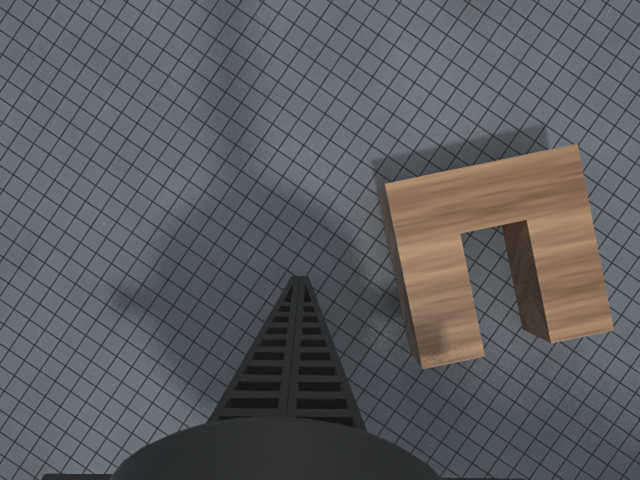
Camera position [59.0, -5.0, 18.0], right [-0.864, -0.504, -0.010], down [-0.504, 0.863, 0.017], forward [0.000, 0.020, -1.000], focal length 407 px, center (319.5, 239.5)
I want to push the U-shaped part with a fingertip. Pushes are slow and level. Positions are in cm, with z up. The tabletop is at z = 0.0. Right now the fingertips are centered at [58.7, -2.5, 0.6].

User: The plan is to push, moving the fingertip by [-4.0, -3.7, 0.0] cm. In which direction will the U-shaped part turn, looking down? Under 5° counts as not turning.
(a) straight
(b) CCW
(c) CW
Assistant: a

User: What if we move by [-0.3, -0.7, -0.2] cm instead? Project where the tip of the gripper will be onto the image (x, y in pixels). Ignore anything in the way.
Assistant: [314, 275]
